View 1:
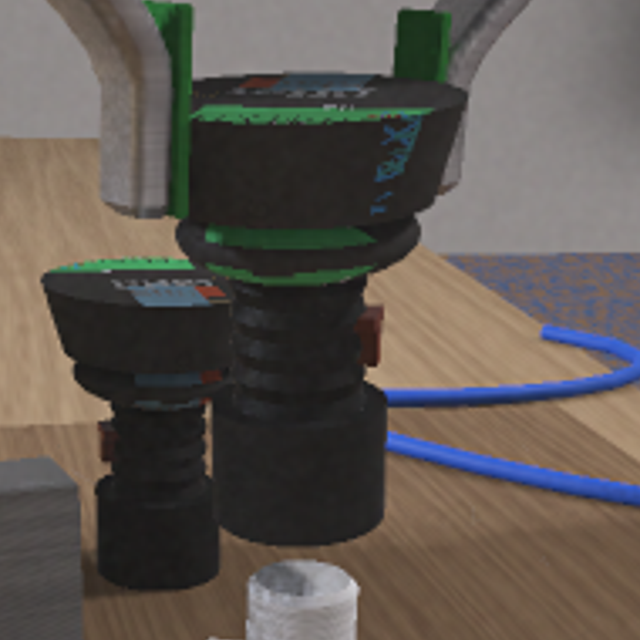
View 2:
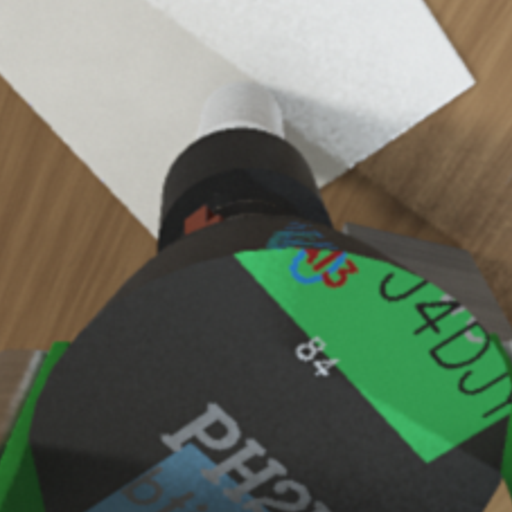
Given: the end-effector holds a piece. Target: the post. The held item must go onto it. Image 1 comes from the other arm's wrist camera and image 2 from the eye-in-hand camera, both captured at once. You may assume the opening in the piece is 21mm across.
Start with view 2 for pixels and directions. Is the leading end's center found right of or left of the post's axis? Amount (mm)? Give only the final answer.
0 mm
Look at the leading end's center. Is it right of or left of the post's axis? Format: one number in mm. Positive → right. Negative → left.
0
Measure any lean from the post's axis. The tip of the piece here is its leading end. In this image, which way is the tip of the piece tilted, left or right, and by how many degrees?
Left, 4 degrees
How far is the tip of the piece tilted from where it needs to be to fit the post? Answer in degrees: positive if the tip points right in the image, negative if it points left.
-4°
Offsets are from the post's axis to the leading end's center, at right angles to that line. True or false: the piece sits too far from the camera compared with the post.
True
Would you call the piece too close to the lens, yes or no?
No
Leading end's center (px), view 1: [299, 512]
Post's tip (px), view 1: [303, 578]
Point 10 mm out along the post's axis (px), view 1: [305, 527]
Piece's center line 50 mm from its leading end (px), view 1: [297, 237]
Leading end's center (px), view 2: [239, 200]
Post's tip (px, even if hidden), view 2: [239, 169]
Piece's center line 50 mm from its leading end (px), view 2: [260, 345]
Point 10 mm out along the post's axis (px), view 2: [239, 187]
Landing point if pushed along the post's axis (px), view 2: [240, 176]
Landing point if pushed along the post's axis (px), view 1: [296, 575]
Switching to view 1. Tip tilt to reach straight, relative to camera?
3° toward the camera.
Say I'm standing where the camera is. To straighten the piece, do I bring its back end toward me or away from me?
Away
